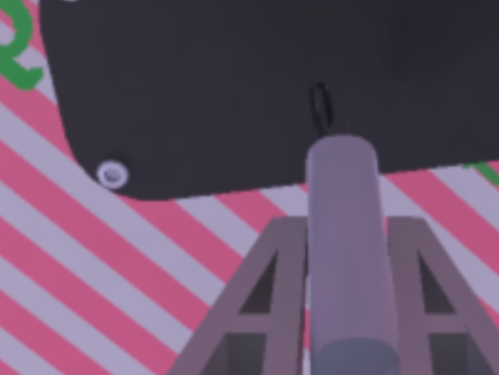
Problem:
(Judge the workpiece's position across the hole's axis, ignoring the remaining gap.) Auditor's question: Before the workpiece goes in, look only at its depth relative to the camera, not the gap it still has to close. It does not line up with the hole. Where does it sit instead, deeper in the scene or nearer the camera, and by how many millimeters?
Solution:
Nearer the camera, 3.3 mm

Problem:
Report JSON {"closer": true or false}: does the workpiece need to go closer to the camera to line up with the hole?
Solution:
{"closer": false}

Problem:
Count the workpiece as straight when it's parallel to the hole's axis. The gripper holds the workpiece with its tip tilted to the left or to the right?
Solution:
The tip is tilted to the left.

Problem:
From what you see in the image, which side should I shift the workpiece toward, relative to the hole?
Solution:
The left

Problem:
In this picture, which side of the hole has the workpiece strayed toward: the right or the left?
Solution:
It has strayed toward the right.

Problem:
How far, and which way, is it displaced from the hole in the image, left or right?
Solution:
2.3 mm right

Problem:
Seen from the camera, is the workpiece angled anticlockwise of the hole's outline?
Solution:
No
